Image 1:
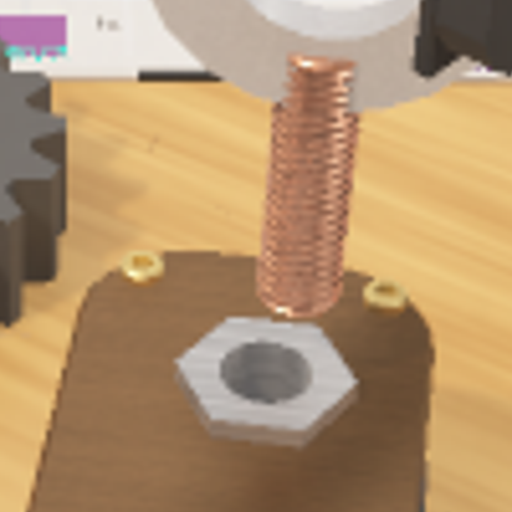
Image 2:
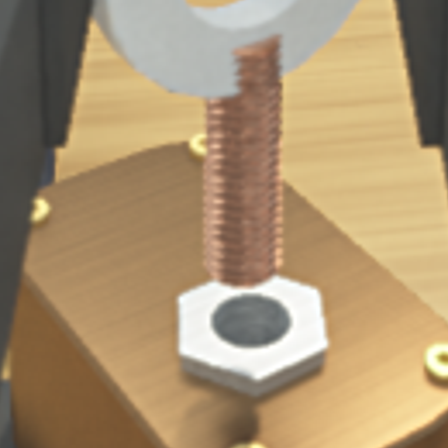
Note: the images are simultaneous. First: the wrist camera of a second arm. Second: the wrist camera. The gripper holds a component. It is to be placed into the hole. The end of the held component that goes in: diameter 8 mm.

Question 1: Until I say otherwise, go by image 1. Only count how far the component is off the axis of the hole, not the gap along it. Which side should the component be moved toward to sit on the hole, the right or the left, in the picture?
left

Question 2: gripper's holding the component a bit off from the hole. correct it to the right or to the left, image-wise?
to the left

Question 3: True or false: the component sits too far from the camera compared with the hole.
True

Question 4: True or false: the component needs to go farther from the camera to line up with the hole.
False
